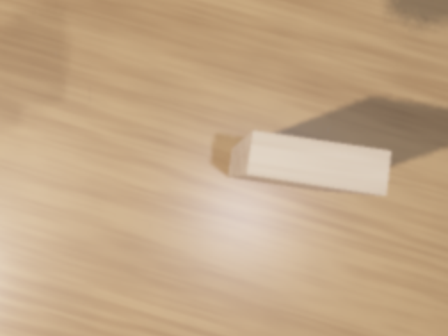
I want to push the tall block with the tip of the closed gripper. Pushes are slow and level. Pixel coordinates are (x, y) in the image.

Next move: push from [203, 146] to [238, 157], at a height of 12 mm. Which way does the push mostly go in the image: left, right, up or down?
right

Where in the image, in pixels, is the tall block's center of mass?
[292, 167]

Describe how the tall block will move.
It slides along with almost no turn.
